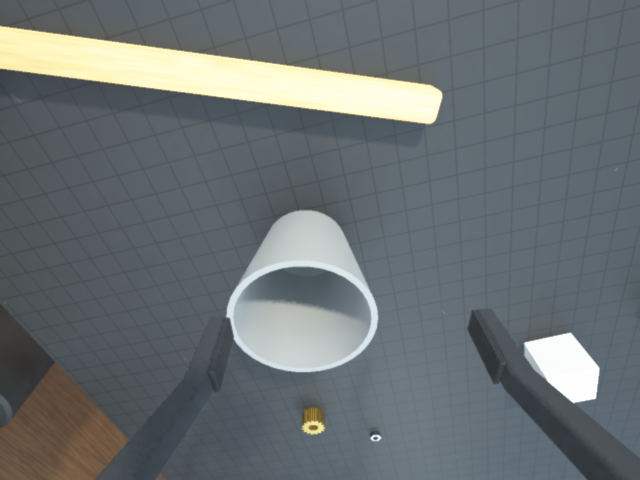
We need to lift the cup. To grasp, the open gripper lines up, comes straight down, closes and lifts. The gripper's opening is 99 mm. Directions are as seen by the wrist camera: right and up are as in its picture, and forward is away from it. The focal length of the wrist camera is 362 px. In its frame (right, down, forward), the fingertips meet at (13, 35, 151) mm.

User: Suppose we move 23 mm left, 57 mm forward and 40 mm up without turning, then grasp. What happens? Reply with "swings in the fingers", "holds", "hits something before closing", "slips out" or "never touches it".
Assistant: slips out
